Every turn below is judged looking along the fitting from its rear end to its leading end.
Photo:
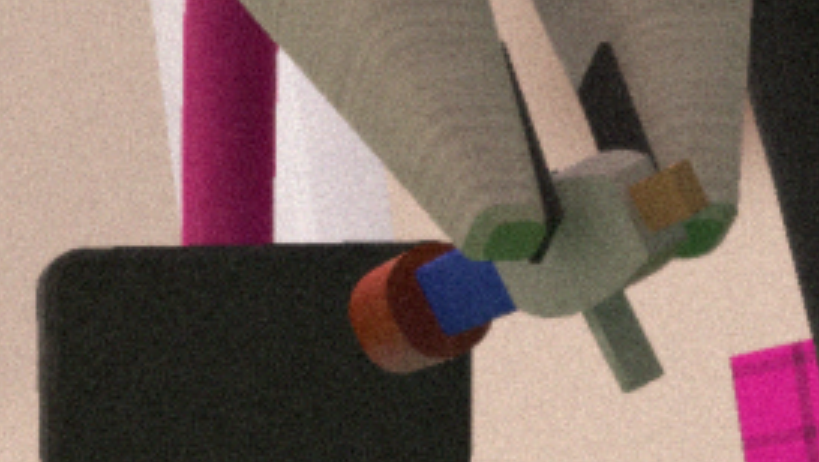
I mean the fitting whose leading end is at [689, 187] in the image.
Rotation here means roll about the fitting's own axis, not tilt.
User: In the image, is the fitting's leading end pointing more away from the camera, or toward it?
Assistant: Toward

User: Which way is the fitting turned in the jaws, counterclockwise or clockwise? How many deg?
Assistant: Clockwise, 26 degrees

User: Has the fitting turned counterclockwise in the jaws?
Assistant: No
